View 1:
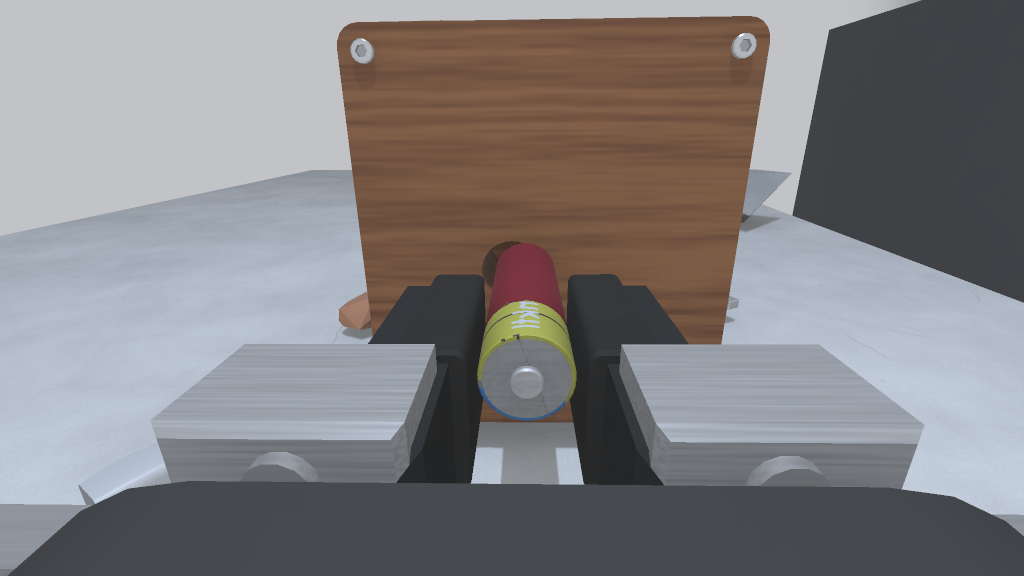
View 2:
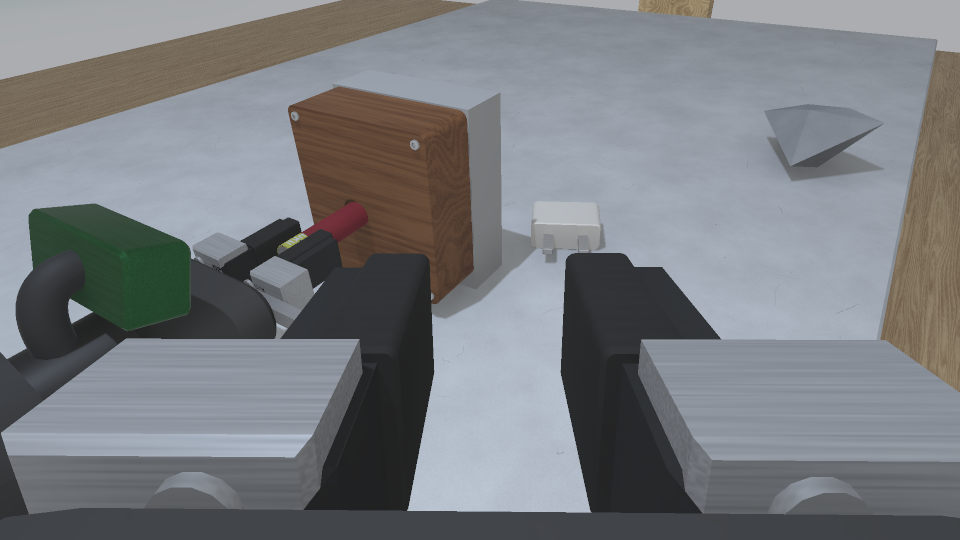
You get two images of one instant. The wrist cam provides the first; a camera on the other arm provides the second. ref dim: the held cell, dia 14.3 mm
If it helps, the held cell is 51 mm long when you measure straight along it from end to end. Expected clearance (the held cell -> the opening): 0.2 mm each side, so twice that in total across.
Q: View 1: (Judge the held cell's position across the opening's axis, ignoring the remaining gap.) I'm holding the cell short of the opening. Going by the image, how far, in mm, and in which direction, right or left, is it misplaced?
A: 3 mm, right

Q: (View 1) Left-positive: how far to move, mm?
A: 3 mm
